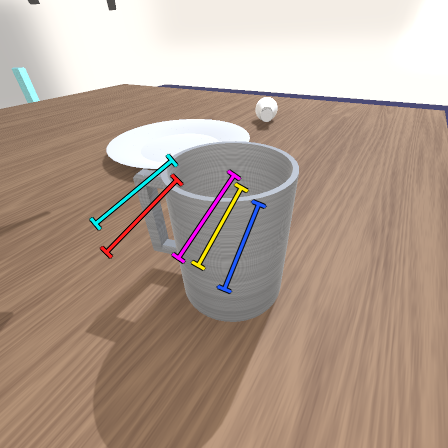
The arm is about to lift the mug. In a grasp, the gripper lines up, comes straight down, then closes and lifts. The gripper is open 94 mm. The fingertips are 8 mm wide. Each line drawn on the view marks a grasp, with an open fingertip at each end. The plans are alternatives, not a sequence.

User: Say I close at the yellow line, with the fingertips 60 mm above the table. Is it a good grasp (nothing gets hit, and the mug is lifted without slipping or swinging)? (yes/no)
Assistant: yes

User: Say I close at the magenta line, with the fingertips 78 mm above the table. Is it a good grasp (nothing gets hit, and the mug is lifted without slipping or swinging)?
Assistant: No.

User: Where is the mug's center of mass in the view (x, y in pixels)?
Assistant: (223, 237)
